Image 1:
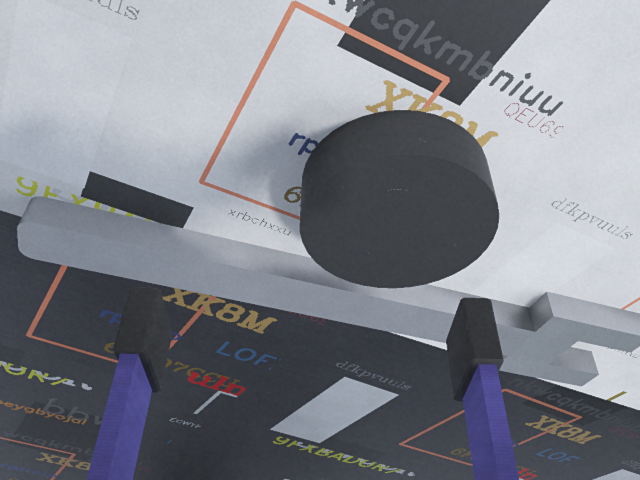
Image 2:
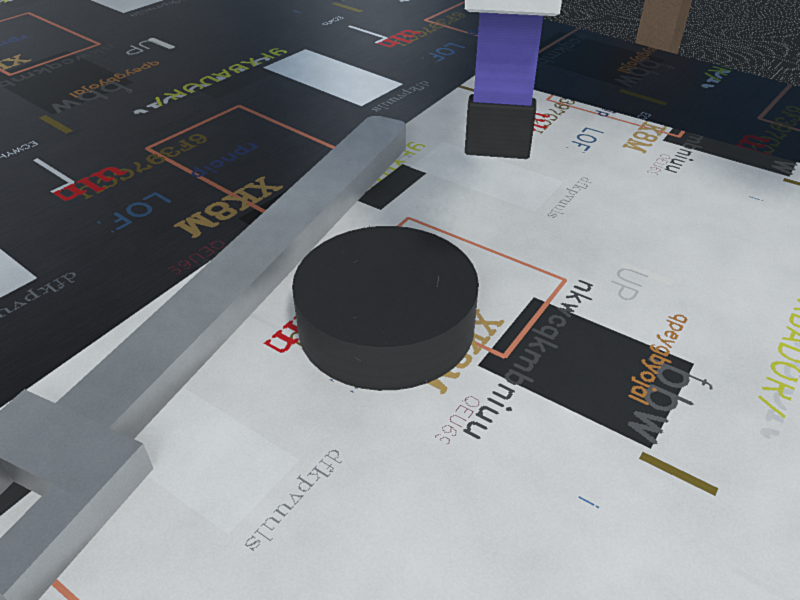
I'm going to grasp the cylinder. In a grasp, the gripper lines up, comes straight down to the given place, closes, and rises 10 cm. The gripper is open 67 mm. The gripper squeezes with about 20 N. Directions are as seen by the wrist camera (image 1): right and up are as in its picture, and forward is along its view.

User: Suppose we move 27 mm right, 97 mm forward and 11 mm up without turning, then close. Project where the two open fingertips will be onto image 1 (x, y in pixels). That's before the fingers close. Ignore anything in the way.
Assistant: [298, 253] and [467, 258]

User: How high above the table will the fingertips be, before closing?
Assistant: 10 mm

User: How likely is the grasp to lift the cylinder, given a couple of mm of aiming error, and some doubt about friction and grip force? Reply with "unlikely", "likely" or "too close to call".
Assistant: unlikely
